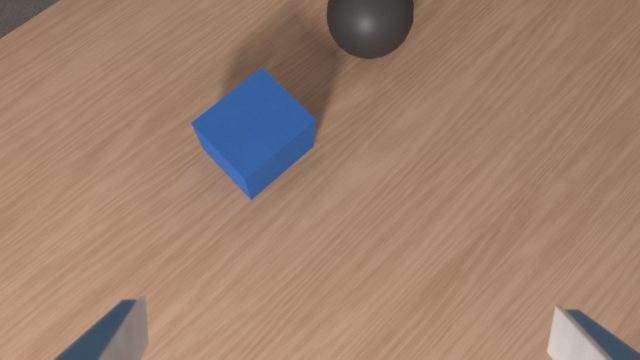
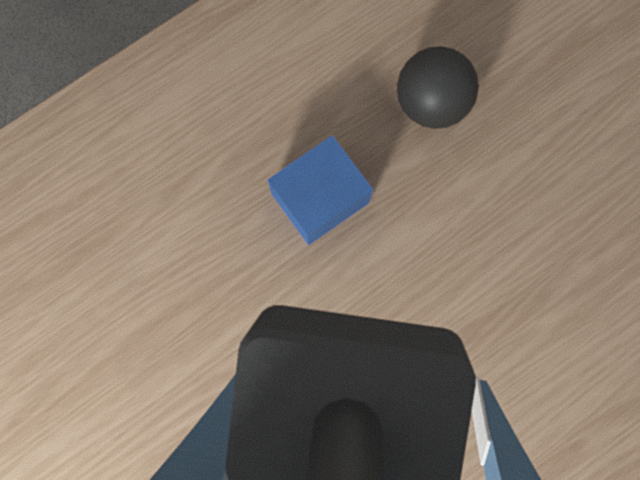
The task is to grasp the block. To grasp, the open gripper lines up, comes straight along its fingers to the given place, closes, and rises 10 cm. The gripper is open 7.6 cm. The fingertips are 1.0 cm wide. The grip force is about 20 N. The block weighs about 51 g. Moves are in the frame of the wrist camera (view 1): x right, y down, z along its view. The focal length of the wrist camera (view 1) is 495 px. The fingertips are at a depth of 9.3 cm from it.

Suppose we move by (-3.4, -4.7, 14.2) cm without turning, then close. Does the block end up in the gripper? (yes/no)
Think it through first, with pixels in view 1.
Open fingertips: (181, 136) and (341, 141)
Their height above the table: 3.1 cm
Way in: clear.
The fingers overlap it by 0.6 cm from their tips.
They meet a corner or a slope.
That's too steep for friction to hold.
Answer: no
